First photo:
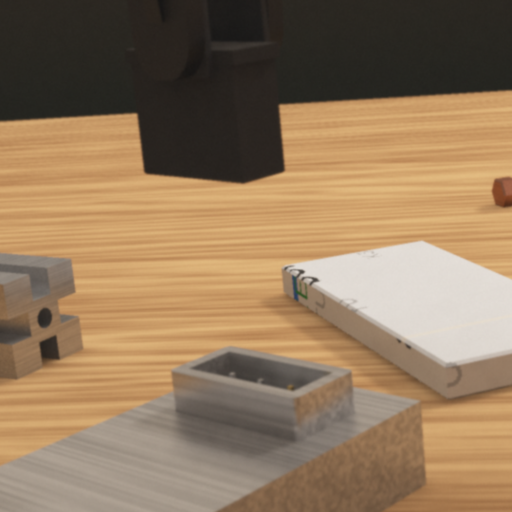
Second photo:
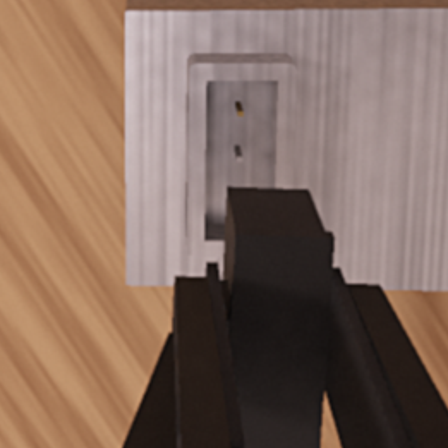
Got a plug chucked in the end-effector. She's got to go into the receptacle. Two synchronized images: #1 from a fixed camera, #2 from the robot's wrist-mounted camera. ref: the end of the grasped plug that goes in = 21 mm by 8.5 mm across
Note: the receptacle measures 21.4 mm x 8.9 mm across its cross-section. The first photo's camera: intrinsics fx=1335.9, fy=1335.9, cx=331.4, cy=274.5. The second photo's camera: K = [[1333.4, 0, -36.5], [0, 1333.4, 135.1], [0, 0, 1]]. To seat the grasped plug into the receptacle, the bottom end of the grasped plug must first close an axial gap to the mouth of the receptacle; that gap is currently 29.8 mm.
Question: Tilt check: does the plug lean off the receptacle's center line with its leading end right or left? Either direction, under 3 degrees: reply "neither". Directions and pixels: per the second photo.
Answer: neither
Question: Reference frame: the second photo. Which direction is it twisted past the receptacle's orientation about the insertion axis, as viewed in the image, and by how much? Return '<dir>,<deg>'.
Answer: clockwise,2
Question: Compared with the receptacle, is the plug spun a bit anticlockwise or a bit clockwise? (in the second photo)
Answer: clockwise
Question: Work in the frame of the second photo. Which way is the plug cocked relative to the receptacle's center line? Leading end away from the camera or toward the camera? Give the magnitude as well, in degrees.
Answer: 0 degrees
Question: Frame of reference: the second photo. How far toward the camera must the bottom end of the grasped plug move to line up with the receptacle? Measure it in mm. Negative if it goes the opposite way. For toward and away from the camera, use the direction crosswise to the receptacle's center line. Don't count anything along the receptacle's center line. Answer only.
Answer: 4.9
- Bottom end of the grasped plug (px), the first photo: (213, 173)
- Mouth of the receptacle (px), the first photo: (259, 370)
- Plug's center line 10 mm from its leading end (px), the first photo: (206, 105)
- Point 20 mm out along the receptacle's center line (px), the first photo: (246, 241)
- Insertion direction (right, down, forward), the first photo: [0.08, 0.96, 0.26]
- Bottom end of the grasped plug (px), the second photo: (262, 280)
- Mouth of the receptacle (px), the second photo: (240, 162)
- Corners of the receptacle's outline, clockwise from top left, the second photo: (206, 80), (278, 80), (273, 242), (204, 241)
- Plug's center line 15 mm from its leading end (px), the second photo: (274, 335)
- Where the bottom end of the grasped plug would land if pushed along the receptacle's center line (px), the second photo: (243, 199)
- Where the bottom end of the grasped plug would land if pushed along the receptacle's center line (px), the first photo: (233, 366)
